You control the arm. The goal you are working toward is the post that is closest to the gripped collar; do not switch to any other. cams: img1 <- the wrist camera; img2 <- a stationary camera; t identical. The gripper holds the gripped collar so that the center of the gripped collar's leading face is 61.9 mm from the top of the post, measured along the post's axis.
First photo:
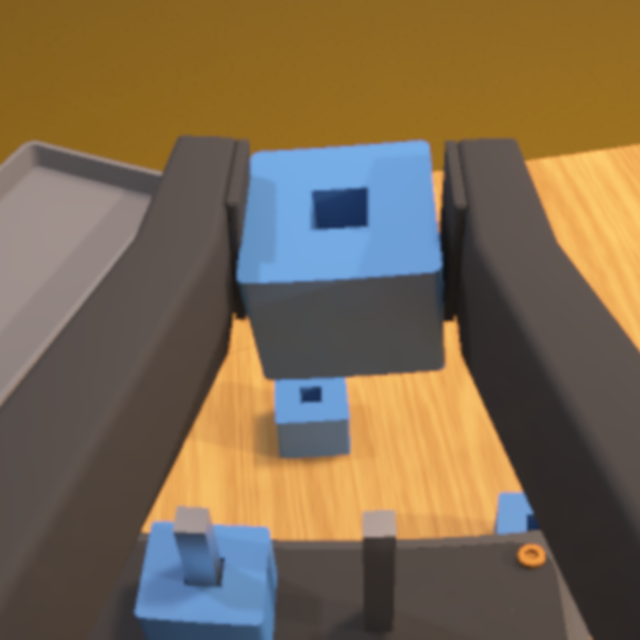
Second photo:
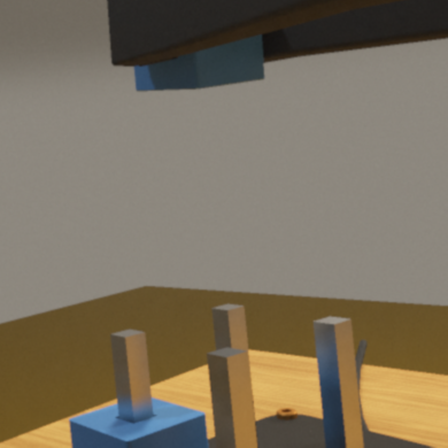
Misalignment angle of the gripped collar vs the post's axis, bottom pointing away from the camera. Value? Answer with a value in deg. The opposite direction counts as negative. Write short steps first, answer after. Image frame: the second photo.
If it were straight, the gripped collar would be seen about 94° from end-on
It's seen about 87° from end-on
Its rear end leans 94 - 87 = 7° toward the camera, so its bottom points away from the camera
So: 7

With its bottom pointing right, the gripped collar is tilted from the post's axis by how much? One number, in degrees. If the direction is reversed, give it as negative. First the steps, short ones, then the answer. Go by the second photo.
Bottom at (199, 85)
10 mm back along its center line: (196, 48)
If it were straight, that would be at (195, 49)
The difference has a component of 0.7 px right
At about 3.71 px/mm, that's 0.7 / 3.71 = 0.2 mm
Its rear end leans asin(0.2 / 10) = 1° that way, so its bottom points left
So: -1

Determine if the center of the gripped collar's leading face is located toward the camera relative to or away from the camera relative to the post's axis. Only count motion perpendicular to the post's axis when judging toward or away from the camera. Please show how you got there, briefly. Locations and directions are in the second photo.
The second photo: bottom at (199, 85), post at (227, 307)
The first photo: bottom at (353, 310), post at (378, 523)
Let g be the gap along the axis, d the offset away from the second photo's camera, and s the offset to the right in the second photo
s ≈ -1.6 mm
In the second photo it looks 60.1 mm out along the axis: 0.98 g + 0.19 d = 60.1
In the first photo it looks -3.6 mm across the axis (right is positive): 0.68 d + 0.74 s = -3.6
Solving: g = 62.0 mm, d = -3.6 mm
So: Toward

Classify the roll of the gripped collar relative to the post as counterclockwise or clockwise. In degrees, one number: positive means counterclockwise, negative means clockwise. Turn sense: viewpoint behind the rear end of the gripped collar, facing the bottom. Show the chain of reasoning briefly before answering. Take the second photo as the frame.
Across its bottom, its midline runs from (164, 90) to (232, 80)
Matched to the post, that would run from (164, 90) to (232, 80)
So it's rolled about 0°
So: 0

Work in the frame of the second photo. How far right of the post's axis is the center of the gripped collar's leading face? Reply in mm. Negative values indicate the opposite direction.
-1.6
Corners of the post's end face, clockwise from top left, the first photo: (362, 510), (395, 509), (396, 535), (362, 536)
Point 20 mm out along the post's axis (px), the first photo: (379, 465)
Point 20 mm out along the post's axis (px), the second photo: (220, 235)
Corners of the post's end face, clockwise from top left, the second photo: (211, 308), (227, 303), (244, 305), (227, 310)
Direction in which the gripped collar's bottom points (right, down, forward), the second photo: [0.10, 0.98, 0.14]
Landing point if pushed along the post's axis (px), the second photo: (222, 310)
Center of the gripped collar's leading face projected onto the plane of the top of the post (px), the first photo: (359, 529)

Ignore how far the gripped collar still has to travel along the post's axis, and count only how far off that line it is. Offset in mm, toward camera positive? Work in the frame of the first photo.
1.5 mm

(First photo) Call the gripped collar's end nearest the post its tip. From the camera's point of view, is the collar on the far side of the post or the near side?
The near side

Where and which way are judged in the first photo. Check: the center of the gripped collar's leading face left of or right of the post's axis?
Left

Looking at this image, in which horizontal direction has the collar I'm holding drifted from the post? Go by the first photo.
To the left.
